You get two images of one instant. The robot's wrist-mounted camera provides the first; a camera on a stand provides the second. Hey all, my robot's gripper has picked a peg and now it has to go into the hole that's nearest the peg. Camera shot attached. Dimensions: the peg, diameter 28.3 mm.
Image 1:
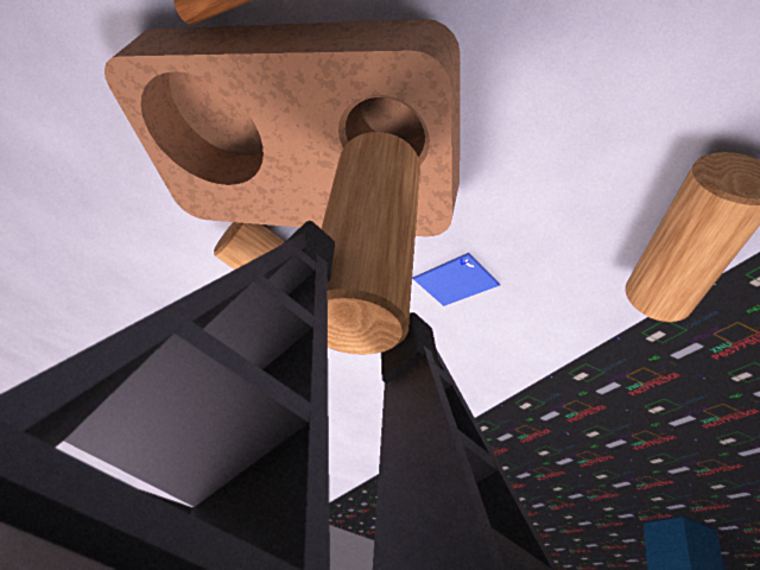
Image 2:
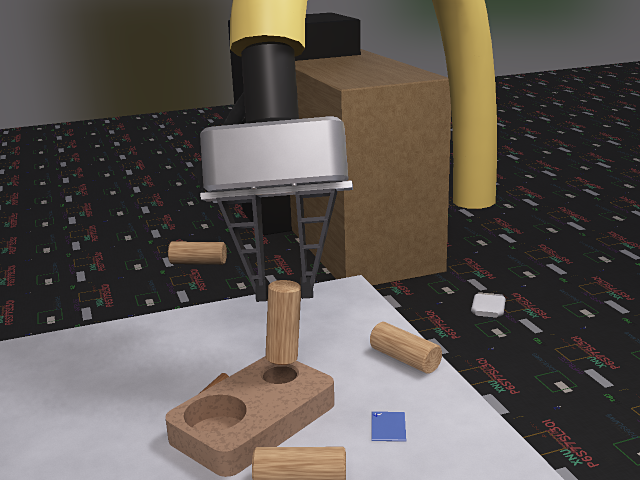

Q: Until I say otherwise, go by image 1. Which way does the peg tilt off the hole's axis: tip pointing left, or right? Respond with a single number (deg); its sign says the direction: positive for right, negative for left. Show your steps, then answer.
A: Tip at (379, 165)
50 mm back along its center line: (361, 274)
If it were straight, that would be at (338, 272)
The difference has a component of 22.0 px right
At about 3.57 px/mm, that's 22.0 / 3.57 = 6.2 mm
Its back end leans asin(6.2 / 50) = 7° that way, so its tip points left
Answer: -7
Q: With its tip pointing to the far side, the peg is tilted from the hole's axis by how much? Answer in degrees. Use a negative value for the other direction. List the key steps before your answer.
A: Tip at (379, 165)
50 mm back along its center line: (361, 274)
If it were straight, that would be at (338, 272)
The difference has a component of 5.7 px to the near side
At about 2.18 px/mm, that's 5.7 / 2.18 = 2.6 mm
Its back end leans asin(2.6 / 50) = 3° that way, so its tip points to the far side
Answer: 3
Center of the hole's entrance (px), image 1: (383, 138)
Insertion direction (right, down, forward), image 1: [0.23, -0.76, 0.61]
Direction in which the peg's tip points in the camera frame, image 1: [0.10, -0.77, 0.63]
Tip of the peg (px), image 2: (281, 358)
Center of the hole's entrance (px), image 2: (279, 373)
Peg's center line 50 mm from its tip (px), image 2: (284, 305)
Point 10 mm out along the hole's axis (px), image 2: (279, 363)
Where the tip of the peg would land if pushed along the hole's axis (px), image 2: (282, 372)
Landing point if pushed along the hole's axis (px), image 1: (389, 141)
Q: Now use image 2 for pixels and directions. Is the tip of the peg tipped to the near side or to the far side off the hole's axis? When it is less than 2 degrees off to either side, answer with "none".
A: Near side
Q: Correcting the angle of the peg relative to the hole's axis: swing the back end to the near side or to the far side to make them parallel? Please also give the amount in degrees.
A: Near side, 5 degrees
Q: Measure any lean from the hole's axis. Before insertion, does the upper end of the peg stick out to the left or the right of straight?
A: right
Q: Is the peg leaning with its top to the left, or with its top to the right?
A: Top to the right
